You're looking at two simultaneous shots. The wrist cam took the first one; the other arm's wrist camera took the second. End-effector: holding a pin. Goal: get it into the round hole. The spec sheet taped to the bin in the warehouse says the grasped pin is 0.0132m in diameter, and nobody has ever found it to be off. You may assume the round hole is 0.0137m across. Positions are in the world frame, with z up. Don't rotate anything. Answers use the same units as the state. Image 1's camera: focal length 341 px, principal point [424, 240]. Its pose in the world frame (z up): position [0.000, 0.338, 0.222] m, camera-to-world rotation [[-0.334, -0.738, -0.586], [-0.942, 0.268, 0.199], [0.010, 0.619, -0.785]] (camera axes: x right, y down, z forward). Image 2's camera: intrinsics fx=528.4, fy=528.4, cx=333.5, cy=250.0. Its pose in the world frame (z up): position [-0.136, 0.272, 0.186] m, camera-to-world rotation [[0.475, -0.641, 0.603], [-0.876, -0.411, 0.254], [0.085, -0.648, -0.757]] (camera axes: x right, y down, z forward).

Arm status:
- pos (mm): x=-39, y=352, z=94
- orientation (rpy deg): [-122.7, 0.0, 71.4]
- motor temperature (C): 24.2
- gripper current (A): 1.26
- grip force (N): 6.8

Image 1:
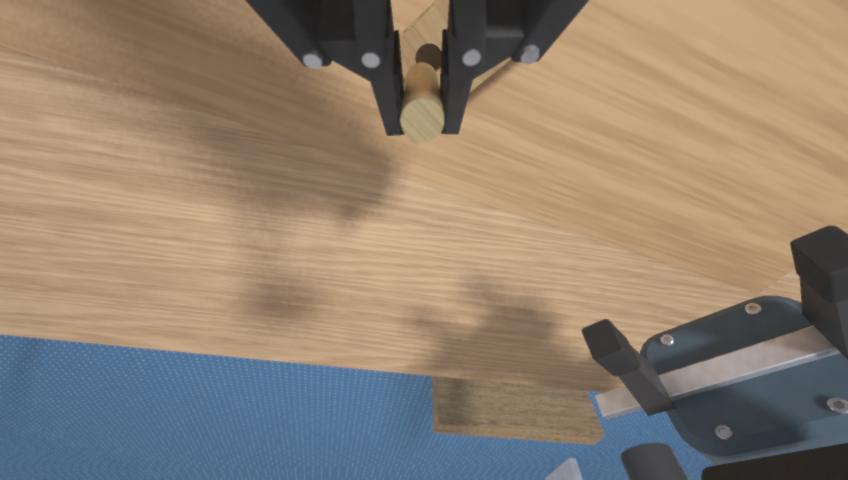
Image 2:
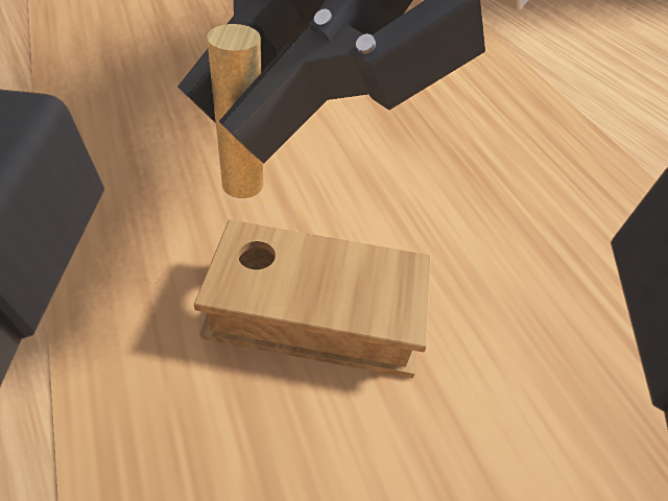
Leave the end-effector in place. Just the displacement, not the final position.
x=0, y=0, z=0

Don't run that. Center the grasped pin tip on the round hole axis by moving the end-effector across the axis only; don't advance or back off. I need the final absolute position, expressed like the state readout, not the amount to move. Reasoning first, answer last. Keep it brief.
Now at x=-39, y=352, z=94
Move by x=0, y=-4, z=0
x: -39 + 0 = -39
y: 352 - 4 = 348
z: 94 + 0 = 94
So: x=-39, y=348, z=94
